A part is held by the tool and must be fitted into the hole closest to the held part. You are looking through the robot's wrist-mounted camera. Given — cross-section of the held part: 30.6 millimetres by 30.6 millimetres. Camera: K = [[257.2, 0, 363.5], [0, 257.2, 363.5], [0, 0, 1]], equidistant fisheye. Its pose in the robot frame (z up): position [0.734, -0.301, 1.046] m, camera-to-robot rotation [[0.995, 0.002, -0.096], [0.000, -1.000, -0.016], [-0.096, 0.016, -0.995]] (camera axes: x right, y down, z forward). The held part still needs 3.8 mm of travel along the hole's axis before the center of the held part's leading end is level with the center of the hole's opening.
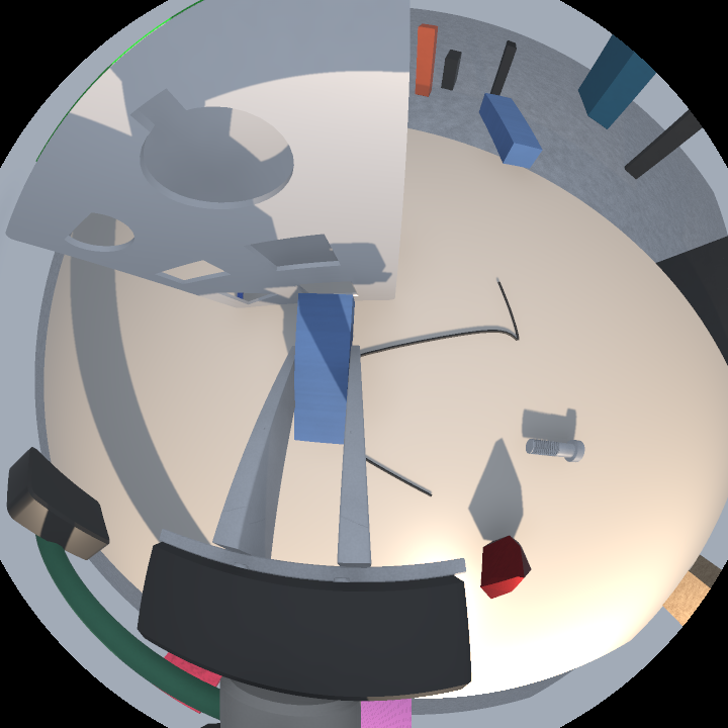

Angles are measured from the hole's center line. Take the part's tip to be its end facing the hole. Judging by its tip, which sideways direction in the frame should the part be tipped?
Left
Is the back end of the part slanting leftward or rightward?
It slants leftward.
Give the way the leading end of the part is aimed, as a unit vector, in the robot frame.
[0.07, 0.99, 0.08]
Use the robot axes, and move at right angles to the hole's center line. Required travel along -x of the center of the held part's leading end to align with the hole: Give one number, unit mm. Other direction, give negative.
0.0
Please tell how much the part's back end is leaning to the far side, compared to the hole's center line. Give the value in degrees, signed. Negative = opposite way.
5
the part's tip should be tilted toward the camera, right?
no
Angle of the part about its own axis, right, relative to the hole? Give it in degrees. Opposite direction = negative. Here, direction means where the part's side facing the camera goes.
5
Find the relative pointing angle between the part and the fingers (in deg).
56
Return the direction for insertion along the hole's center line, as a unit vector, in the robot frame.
[0.00, 1.00, 0.00]
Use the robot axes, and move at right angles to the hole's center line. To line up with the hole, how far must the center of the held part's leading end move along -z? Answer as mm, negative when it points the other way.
-2.7
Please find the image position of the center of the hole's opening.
(328, 290)
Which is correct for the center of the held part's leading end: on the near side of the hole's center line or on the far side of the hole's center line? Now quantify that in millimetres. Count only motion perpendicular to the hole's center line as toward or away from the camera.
Hard to tell from this view: probably between 1.0 mm to the far side and 11.0 mm to the far side. I'd look again from closer, or from another side.
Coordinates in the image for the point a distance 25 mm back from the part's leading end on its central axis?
(326, 338)
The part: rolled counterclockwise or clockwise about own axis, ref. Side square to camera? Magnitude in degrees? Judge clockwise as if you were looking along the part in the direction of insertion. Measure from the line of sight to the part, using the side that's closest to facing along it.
8° counterclockwise
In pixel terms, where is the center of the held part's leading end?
(329, 297)
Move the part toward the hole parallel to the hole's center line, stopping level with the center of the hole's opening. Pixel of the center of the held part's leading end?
(329, 291)
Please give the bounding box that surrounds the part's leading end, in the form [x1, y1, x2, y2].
[298, 293, 354, 302]
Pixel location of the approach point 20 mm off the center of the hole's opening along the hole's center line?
(327, 323)
